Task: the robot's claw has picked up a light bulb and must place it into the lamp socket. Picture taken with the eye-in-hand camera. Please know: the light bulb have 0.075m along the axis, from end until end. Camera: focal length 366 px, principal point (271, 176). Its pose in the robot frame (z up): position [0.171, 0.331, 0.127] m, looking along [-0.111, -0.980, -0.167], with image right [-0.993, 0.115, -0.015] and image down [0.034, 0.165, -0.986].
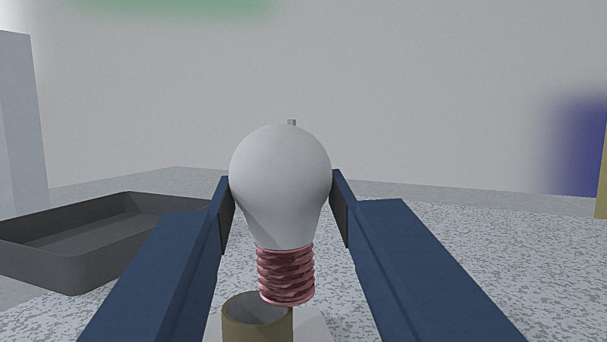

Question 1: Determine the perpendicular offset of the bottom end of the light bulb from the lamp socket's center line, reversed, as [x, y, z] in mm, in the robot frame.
[14.1, 6.7, 0.0]
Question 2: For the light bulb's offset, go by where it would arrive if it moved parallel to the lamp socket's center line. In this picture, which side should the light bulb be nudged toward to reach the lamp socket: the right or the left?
It should be nudged toward the left.
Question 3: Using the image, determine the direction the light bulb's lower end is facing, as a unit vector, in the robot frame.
[-0.05, -0.02, -1.00]
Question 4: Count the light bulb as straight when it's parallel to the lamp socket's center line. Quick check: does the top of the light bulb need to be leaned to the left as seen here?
No.
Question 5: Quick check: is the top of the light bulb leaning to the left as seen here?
Yes.
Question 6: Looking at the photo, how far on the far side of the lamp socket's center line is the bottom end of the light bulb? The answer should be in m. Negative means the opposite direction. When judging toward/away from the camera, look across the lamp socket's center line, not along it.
0.0083
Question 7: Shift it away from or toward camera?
Toward
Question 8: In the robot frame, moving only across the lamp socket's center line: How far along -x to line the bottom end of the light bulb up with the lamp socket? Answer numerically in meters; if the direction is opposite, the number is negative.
-0.0141
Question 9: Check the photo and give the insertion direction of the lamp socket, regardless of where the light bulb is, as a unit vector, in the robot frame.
[0.00, 0.00, -1.00]
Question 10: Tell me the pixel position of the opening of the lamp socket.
(257, 306)
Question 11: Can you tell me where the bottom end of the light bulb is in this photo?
(287, 293)
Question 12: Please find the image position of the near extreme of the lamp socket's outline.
(255, 324)
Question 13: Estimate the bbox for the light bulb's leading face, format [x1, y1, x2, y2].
[261, 280, 313, 307]
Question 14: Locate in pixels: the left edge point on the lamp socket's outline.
(225, 307)
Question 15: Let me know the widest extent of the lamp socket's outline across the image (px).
63 px
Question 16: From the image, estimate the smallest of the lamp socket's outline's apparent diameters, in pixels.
33 px
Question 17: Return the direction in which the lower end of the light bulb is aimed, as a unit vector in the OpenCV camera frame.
[0.06, 0.98, 0.19]
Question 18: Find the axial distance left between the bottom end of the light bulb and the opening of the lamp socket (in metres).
0.0019 m
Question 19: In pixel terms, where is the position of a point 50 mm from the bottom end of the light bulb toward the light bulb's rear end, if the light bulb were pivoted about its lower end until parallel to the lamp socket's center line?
(286, 183)
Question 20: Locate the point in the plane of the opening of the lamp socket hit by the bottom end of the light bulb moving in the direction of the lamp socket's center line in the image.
(287, 296)
